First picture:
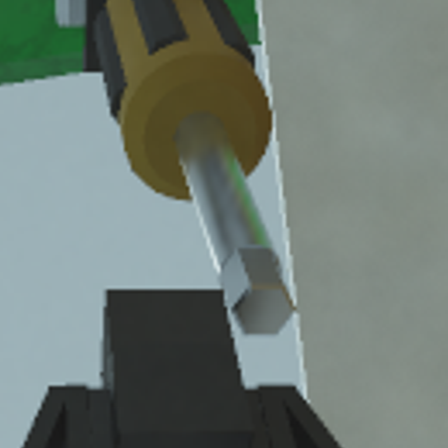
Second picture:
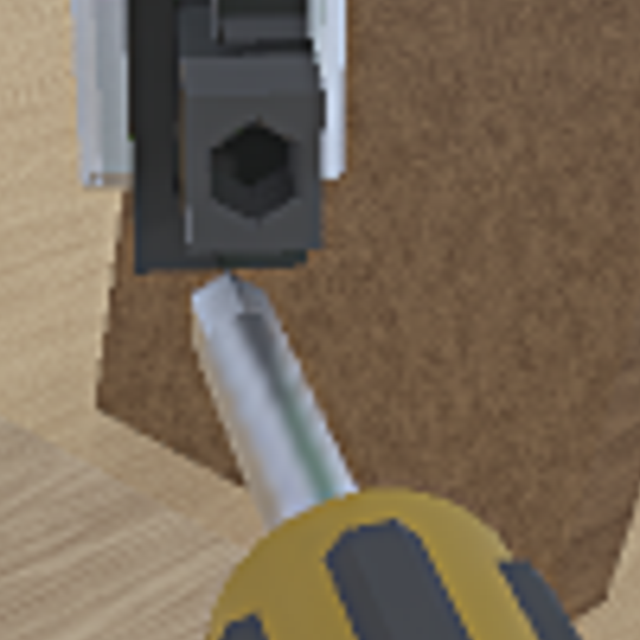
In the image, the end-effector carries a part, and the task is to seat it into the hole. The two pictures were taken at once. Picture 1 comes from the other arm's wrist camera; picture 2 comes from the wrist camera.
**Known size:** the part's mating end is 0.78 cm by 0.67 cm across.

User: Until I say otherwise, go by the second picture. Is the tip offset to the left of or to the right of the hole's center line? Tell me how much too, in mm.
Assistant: 4.3 mm left
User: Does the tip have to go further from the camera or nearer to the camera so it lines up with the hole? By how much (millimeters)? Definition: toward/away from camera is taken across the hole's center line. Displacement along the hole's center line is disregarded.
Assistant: 11.4 mm nearer
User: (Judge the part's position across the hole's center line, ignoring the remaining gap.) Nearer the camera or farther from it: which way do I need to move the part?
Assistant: Nearer the camera.
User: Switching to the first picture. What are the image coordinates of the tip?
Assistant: x=264, y=312
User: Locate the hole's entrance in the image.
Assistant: x=159, y=333
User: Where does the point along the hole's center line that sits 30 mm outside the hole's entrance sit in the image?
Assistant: x=141, y=205
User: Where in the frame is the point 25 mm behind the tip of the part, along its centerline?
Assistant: x=231, y=224
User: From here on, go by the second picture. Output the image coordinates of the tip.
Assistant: x=227, y=313
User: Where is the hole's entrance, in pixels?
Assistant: x=255, y=175
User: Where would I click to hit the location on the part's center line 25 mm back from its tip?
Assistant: x=276, y=429
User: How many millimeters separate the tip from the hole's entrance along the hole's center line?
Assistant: 0.5 mm
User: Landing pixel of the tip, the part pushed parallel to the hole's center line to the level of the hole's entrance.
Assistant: x=226, y=311
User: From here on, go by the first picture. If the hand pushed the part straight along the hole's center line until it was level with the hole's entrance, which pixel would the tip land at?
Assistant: x=264, y=314
